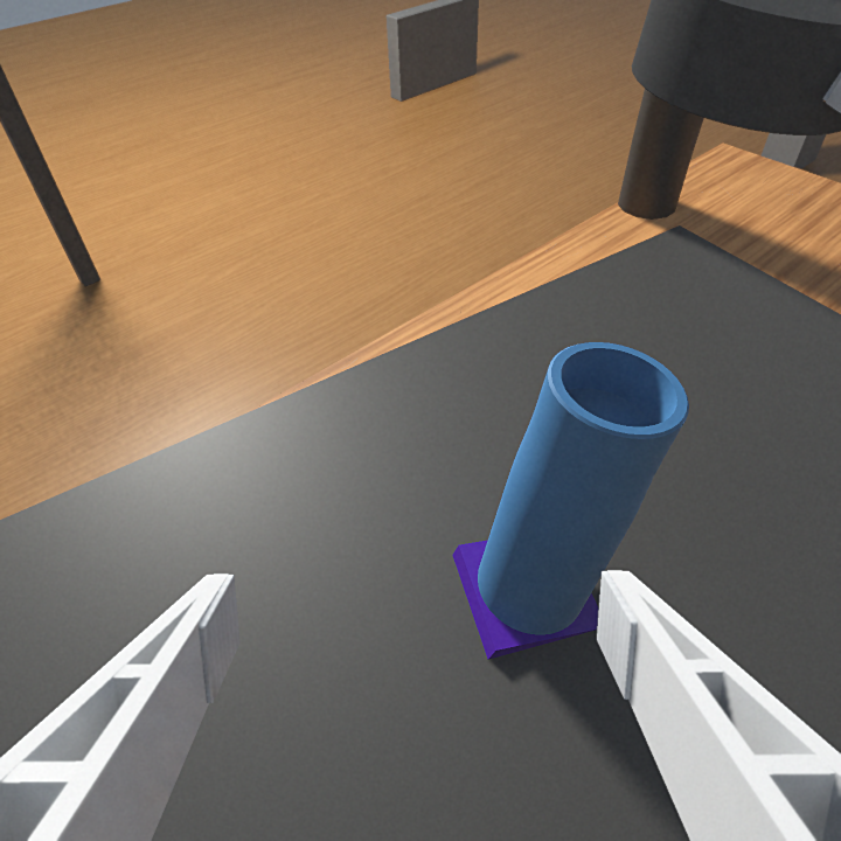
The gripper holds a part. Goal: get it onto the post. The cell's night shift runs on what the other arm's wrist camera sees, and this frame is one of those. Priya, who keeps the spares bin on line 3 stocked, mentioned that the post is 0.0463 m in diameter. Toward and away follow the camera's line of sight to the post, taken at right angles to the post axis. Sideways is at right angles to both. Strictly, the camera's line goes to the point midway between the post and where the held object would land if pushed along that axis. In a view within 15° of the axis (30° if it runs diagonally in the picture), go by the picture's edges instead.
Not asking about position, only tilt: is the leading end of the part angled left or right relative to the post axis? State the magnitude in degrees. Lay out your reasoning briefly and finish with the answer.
Leading end at (742, 87)
10 mm back along its center line: (762, 39)
If it were straight, that would be at (763, 38)
The difference has a component of 0.4 px left
At about 4.77 px/mm, that's 0.4 / 4.77 = 0.1 mm
Its tail end leans asin(0.1 / 10) = 1° that way, so its leading end points right
Answer: Right, 1°
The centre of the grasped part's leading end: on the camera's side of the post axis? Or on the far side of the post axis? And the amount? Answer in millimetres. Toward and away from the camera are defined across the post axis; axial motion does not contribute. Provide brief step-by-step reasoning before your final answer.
Leading end at (742, 87), post at (618, 385)
Gap along the axis ≈ 89.1 mm
Pushed straight on, it lands at (616, 376)
Its miss has a component of 7.4 px away from the camera
Scale that way ≈ 1.85 px/mm
Offset = 7.4 / 1.85 = 4.0 mm
Answer: Far side, 4.0 mm
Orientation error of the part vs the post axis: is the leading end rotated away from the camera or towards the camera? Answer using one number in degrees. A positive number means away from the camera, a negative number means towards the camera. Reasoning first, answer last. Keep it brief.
Leading end at (742, 87)
10 mm back along its center line: (762, 39)
If it were straight, that would be at (763, 38)
The difference has a component of 0.5 px towards the camera
At about 1.0 px/mm, that's 0.5 / 1.0 = 0.5 mm
Its tail end leans asin(0.5 / 10) = 3° that way, so its leading end points away from the camera
Answer: 3
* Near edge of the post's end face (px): (600, 426)
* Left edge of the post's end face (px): (554, 360)
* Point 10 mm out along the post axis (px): (629, 361)
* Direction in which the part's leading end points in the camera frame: [-0.08, 0.68, 0.73]
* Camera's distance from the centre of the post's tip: 21.7 cm
